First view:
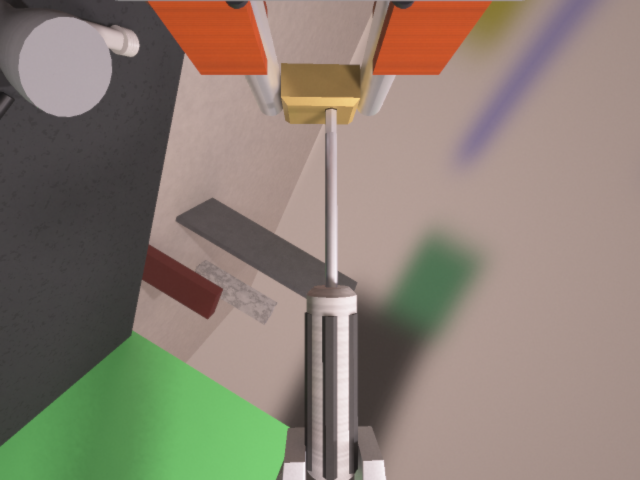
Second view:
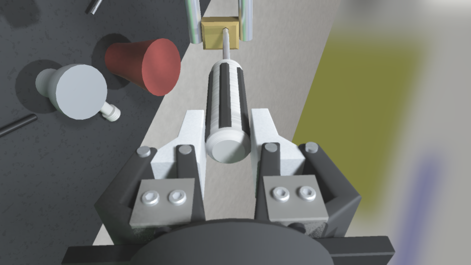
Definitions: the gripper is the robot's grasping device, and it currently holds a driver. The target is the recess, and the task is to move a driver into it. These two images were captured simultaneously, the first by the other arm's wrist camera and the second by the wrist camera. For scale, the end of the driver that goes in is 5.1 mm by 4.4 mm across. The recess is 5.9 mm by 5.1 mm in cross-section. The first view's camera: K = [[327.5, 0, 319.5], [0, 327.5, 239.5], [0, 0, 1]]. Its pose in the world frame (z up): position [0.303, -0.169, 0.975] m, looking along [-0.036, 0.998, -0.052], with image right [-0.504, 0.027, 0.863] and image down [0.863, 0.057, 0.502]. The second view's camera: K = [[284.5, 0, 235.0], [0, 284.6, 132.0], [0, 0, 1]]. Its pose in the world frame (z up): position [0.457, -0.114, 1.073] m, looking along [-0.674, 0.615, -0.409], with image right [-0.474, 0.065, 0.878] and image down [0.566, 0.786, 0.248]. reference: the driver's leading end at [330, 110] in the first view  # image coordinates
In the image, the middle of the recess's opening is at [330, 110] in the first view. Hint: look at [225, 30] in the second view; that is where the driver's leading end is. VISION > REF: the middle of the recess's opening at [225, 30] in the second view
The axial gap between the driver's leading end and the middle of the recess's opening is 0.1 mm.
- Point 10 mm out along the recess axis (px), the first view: [331, 133]
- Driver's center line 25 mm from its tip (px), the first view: [331, 169]
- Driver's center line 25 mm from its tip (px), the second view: [225, 42]
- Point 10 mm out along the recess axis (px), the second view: [225, 35]
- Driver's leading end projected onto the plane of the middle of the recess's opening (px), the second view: [225, 30]
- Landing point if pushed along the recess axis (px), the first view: [330, 110]

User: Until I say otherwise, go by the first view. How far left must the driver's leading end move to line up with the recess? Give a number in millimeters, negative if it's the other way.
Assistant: 0.0

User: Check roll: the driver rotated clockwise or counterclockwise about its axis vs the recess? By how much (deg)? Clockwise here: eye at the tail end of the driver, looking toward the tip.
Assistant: Hard to tell from this view: probably between 22° clockwise and 17° counterclockwise. I'd look again from closer, or from another side.
